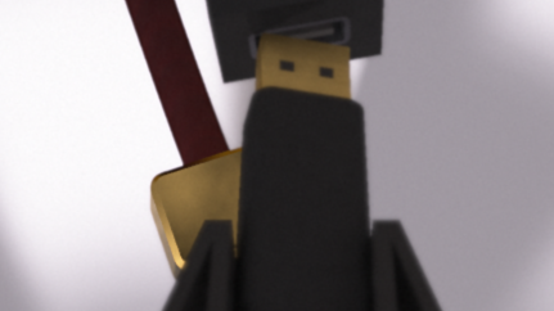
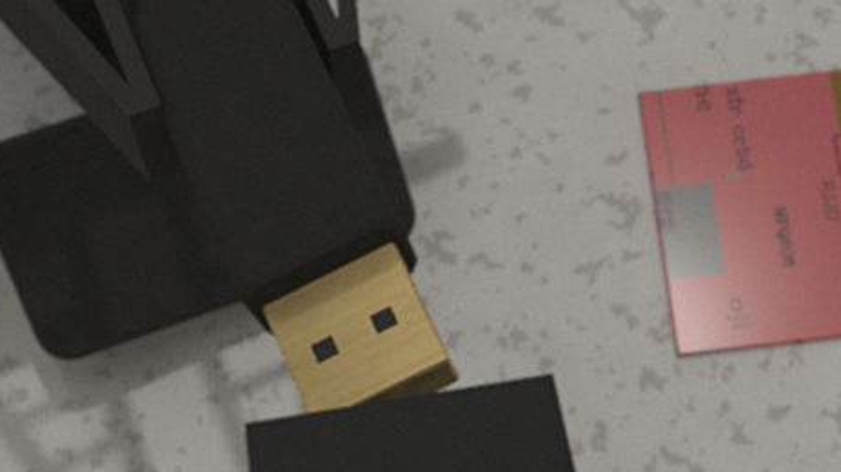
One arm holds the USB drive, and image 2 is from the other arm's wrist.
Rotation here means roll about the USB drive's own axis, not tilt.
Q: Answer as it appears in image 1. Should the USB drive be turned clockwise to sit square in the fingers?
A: No
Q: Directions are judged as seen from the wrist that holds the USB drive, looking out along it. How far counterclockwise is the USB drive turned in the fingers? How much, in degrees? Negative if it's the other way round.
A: -13.2
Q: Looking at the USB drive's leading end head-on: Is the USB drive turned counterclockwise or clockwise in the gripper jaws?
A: Counterclockwise
